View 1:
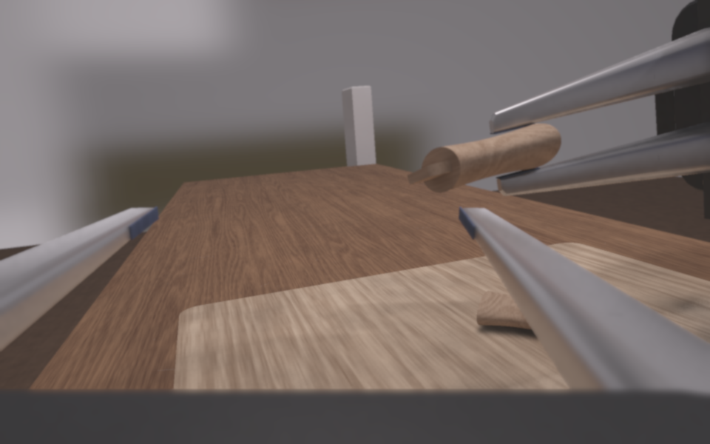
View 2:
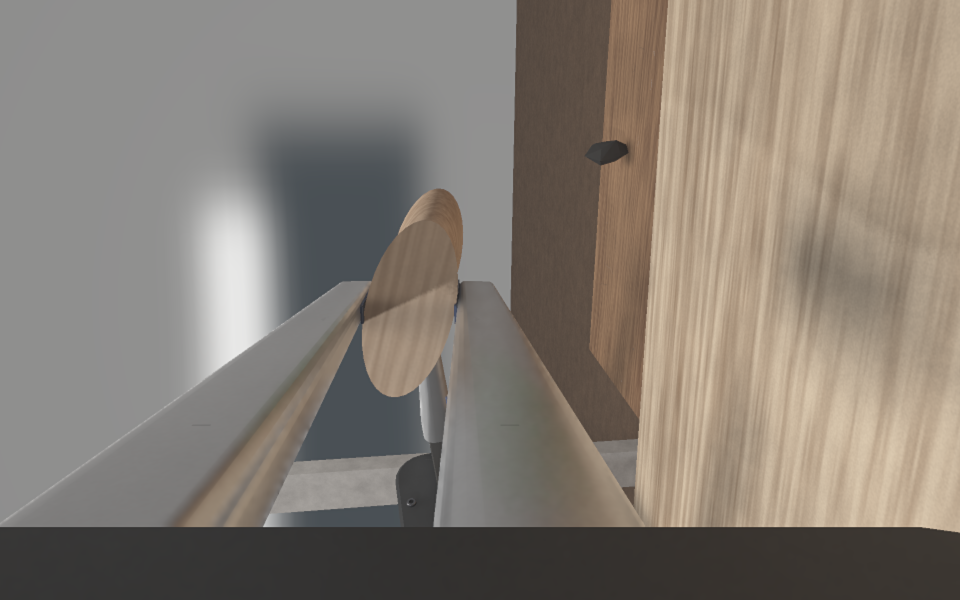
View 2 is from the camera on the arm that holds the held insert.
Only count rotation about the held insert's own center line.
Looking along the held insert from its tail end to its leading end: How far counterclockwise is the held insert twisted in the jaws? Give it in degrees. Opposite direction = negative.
-14

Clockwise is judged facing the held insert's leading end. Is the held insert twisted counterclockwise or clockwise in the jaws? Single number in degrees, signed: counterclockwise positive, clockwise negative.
14

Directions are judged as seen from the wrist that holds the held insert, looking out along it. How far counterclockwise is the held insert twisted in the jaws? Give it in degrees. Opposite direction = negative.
-14
